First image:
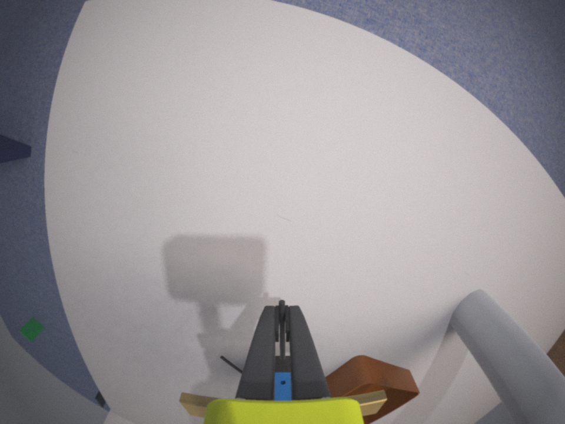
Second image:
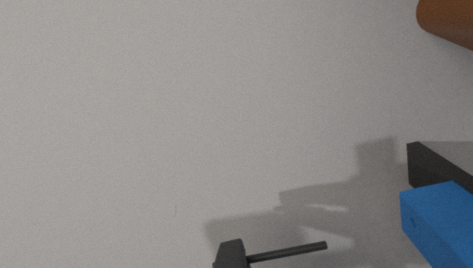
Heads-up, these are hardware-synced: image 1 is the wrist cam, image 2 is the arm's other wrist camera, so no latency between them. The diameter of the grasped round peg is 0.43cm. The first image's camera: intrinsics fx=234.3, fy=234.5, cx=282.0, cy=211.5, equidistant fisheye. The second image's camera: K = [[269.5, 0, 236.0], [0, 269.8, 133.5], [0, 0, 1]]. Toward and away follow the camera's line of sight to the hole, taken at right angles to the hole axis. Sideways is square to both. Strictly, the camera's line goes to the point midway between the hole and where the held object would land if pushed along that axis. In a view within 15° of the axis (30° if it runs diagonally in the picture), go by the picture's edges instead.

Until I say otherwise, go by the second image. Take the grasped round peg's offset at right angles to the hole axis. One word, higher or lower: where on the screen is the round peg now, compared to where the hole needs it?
lower

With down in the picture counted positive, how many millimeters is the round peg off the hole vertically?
2.4 mm

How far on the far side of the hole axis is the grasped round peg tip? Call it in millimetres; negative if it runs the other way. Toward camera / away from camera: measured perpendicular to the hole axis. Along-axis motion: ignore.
-2.5

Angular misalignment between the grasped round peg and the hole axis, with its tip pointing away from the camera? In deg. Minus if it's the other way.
0
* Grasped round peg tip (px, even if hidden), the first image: (282, 358)
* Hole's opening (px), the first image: (282, 382)
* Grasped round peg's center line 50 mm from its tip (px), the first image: (282, 314)
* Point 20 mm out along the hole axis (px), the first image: (282, 371)
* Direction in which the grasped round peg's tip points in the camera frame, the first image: [0.01, 0.95, 0.30]
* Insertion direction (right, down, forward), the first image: [0.01, 0.95, 0.30]
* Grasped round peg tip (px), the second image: (326, 244)
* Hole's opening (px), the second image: (413, 223)
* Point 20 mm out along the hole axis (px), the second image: (372, 230)
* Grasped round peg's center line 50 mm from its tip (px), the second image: (233, 262)
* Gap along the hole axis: 44.8 mm
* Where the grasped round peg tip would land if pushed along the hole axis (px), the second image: (417, 227)
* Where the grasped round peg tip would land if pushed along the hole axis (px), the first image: (283, 385)
